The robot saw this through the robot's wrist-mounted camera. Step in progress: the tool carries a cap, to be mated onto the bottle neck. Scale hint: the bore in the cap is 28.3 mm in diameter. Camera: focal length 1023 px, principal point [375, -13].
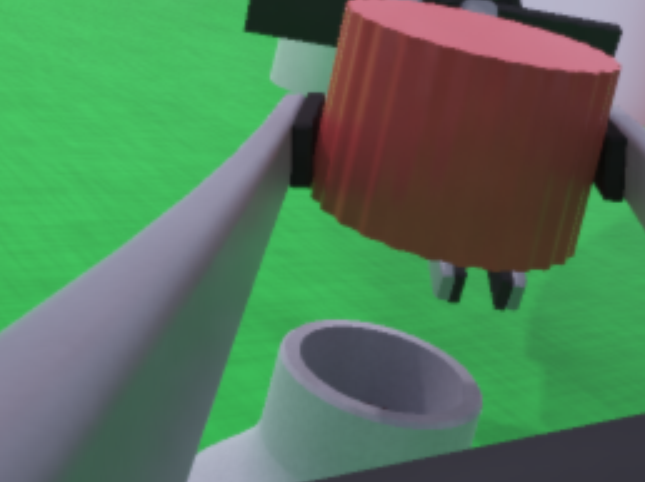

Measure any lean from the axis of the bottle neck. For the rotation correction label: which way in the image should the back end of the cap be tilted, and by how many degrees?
Right, 2°
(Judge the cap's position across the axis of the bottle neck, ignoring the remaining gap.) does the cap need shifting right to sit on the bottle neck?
no
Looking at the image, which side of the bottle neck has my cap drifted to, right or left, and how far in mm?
Right, 2 mm
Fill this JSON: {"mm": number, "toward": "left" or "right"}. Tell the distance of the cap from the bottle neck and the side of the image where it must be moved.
{"mm": 2, "toward": "left"}
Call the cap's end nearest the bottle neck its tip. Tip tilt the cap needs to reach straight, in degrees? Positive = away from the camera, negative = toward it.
-3°
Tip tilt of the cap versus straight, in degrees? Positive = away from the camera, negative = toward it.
+3°
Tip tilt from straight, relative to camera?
3° away from the camera.
